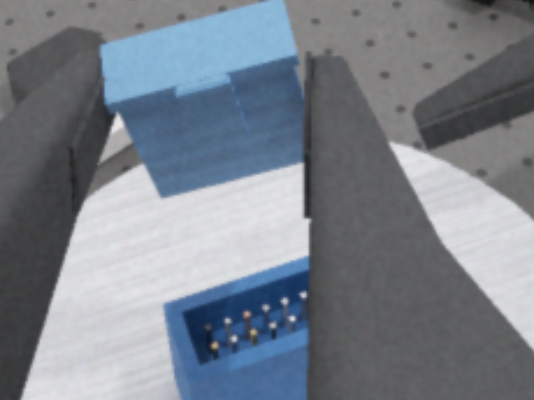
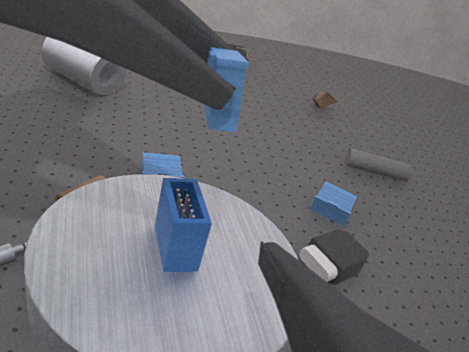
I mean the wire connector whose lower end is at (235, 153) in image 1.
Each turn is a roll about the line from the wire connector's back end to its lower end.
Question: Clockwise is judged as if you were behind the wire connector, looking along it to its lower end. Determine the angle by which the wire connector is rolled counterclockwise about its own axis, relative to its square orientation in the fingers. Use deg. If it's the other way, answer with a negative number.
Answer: 12
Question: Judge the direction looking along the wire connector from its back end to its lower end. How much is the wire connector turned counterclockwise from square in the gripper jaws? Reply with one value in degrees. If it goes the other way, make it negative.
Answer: 12
